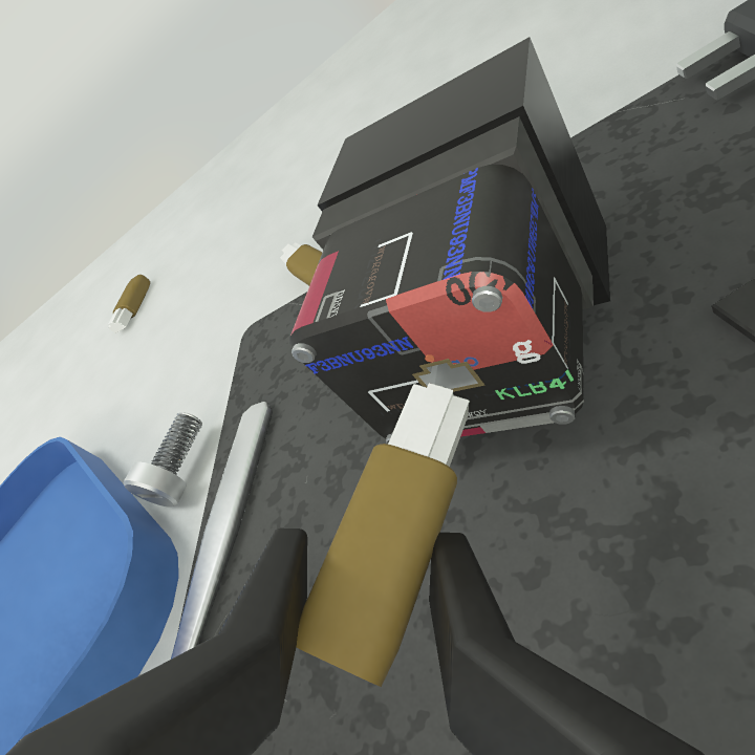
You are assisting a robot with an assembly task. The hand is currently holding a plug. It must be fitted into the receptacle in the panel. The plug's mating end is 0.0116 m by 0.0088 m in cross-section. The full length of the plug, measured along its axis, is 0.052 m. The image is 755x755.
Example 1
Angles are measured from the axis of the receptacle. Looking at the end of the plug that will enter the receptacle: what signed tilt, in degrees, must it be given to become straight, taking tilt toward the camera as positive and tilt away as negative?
-7°
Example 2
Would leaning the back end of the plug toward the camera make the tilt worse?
No
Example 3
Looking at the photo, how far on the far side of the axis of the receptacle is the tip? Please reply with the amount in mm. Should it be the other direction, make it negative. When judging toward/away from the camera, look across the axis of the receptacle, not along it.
-8.3
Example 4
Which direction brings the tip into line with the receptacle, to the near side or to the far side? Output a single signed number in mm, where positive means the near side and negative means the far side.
-8.3
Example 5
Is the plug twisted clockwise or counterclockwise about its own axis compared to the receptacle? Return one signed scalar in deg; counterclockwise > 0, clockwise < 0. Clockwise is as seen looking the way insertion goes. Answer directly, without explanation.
-30
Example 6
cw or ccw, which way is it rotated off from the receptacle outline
cw
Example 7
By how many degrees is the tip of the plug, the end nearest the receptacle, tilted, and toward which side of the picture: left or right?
11° to the right
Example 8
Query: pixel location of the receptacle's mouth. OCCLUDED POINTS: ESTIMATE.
[448, 379]
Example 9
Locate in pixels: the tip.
[441, 399]
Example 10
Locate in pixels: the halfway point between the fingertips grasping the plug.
[368, 568]
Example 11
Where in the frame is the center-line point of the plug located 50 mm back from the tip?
[342, 651]
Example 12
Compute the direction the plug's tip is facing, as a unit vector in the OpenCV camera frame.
[0.38, -0.81, 0.44]
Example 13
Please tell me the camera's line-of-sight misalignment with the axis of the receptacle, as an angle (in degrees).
54°
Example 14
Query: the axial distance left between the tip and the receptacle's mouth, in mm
11.2 mm
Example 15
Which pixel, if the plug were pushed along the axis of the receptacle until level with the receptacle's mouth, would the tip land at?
[448, 356]
